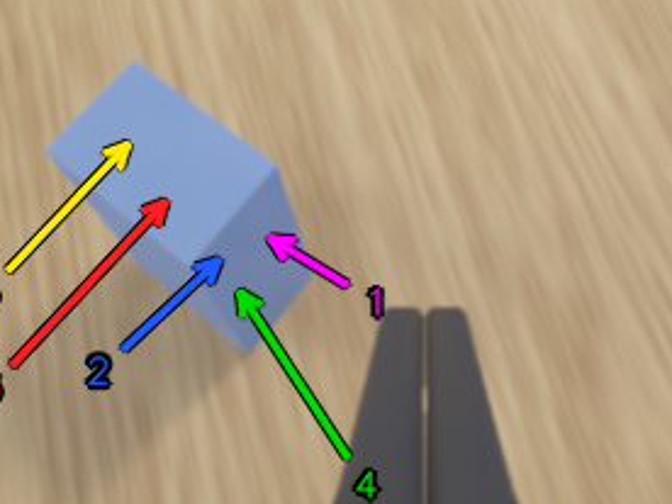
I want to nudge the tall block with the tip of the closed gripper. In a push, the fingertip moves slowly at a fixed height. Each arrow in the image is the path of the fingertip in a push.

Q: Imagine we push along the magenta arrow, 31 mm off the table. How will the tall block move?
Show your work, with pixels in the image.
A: The push goes from [346, 284] to [271, 238].
In the image, it goes mostly left.
The center of mass is at [197, 221]. Projected to the push's height, it's at [206, 236].
The push's line passes above the center of mass.
Pushing left, above the center of mass, turns it counterclockwise.
Answer: It slides, and turns counterclockwise by about 10° (seen from above).
